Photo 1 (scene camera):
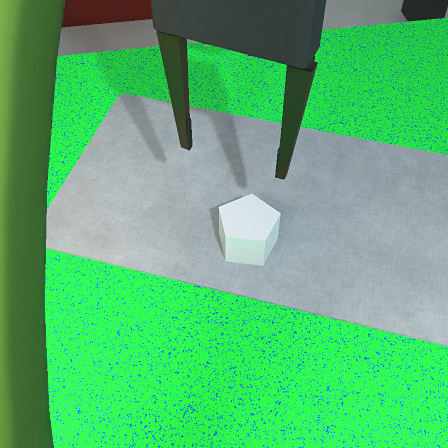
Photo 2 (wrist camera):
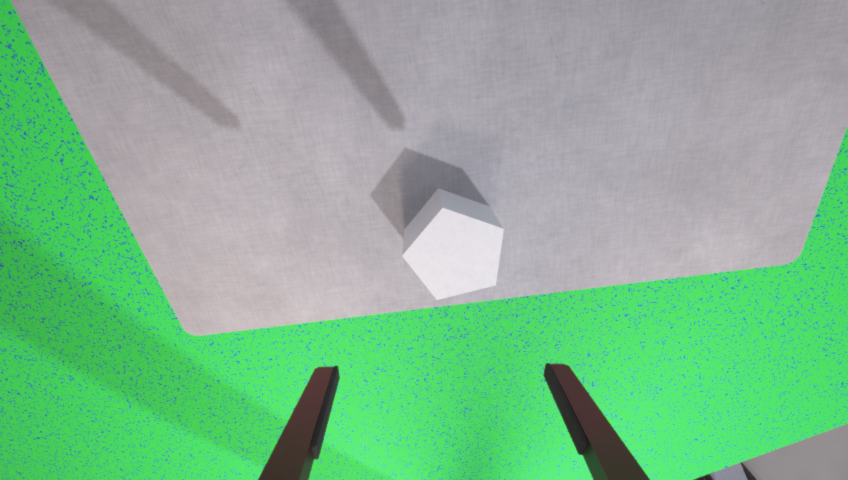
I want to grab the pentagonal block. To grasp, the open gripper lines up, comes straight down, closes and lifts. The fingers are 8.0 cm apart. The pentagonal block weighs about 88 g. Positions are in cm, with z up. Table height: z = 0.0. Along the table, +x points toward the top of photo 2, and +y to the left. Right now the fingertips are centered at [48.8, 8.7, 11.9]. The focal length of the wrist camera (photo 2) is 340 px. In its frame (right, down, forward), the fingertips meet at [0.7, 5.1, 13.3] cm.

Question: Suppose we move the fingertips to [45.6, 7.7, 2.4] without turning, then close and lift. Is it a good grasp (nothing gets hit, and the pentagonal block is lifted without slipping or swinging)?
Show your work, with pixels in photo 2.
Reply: Open fingertips: [387, 300] and [503, 299]
Their height above the table: 2.4 cm
Way in: clear.
Between the pads: nothing. They close 0.8 cm to the side of it.
Answer: No

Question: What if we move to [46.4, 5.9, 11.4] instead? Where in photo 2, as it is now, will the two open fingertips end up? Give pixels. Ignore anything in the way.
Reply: [410, 404] and [594, 402]
